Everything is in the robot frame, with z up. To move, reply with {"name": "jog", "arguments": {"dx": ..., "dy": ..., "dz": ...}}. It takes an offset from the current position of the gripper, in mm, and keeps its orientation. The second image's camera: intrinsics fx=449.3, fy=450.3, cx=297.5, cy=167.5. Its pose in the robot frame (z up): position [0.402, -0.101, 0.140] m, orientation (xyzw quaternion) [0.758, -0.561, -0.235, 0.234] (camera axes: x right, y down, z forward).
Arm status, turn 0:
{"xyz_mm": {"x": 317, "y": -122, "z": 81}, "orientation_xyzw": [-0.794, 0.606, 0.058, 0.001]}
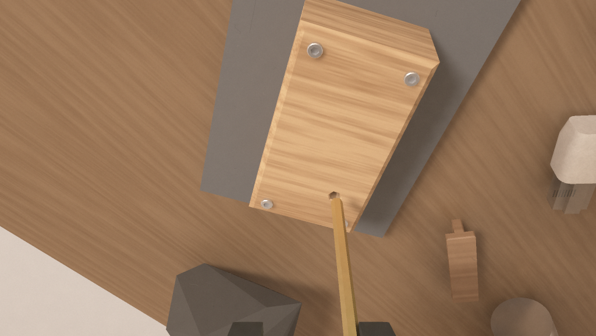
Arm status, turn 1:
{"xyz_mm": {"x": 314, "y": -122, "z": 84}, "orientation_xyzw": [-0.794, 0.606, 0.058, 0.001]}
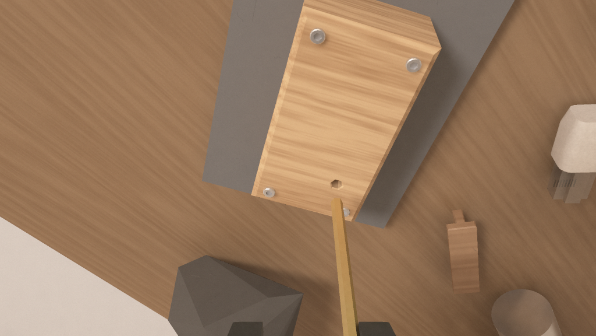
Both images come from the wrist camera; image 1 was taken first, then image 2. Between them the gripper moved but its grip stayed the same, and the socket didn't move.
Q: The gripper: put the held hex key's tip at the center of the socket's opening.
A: {"name": "jog", "arguments": {"dx": -2, "dy": 0, "dz": -10}}

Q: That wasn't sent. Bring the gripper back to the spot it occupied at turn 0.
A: {"name": "jog", "arguments": {"dx": 3, "dy": 0, "dz": -3}}

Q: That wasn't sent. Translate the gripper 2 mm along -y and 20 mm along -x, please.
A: {"name": "jog", "arguments": {"dx": -20, "dy": -2, "dz": 0}}
